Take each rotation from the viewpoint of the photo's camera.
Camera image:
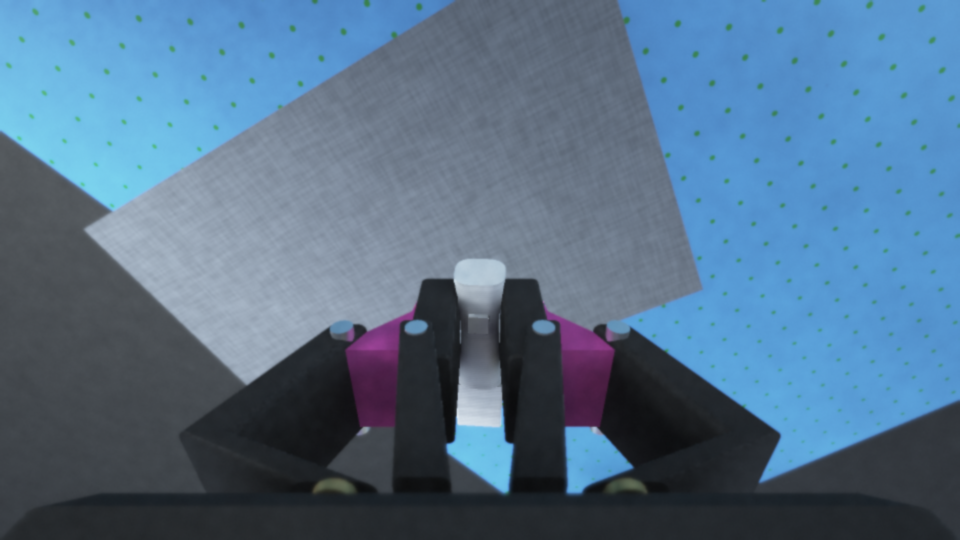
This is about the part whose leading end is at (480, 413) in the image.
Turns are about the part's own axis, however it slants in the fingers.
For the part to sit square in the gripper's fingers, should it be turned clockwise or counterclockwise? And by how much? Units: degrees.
Counterclockwise, 4 deg
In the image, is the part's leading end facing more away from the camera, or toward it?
Away
